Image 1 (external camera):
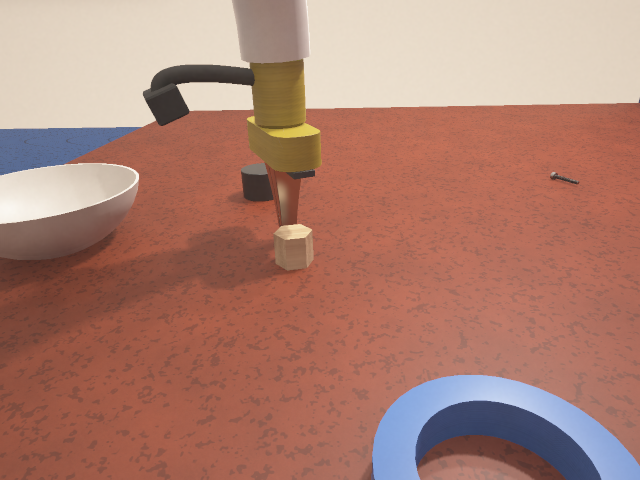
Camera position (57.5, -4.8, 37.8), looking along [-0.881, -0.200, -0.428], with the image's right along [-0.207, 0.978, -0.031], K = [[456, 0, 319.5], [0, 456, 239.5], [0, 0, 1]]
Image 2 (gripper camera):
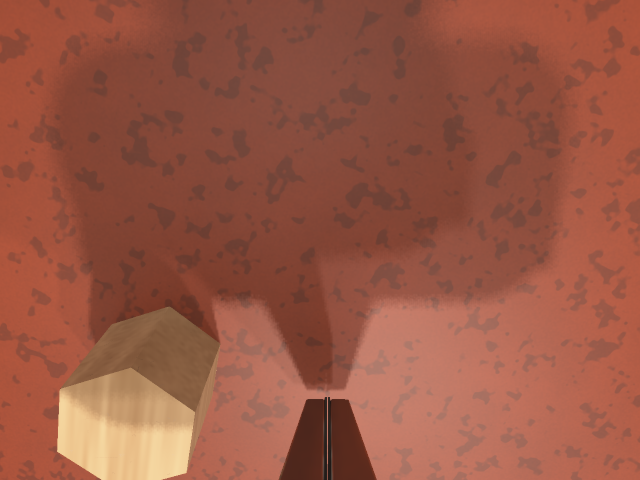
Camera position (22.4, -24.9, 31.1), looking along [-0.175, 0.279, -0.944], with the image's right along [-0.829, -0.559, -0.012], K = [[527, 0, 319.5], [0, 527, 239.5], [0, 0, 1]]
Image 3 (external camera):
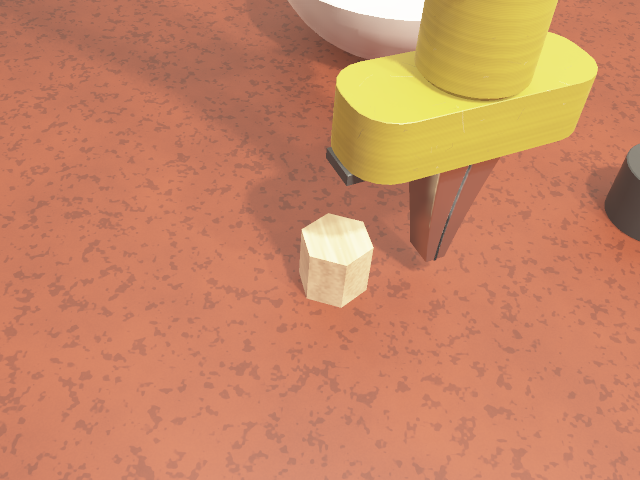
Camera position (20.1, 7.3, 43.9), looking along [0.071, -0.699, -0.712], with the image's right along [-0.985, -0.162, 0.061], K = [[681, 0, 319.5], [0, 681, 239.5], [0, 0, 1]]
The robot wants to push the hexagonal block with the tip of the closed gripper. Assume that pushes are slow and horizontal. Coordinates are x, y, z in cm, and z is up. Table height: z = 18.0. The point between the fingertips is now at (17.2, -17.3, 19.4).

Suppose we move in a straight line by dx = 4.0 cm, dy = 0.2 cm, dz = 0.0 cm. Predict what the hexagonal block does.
It slides, and turns counterclockwise by about 25° (seen from above).
